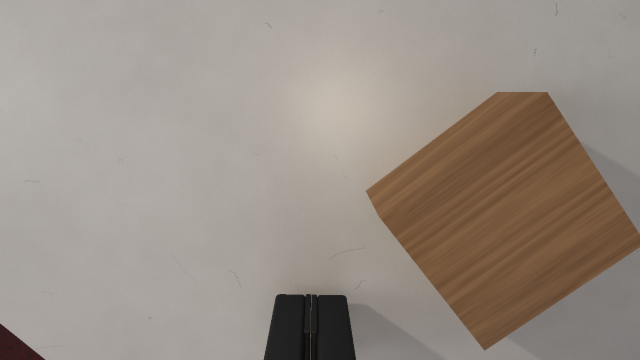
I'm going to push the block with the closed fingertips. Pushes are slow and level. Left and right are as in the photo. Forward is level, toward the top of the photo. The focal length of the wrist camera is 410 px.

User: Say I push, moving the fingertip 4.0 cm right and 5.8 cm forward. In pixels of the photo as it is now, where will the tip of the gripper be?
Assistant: [431, 165]

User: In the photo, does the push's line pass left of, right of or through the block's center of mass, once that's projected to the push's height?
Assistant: Left of it

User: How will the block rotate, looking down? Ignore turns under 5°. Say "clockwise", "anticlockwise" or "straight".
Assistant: clockwise
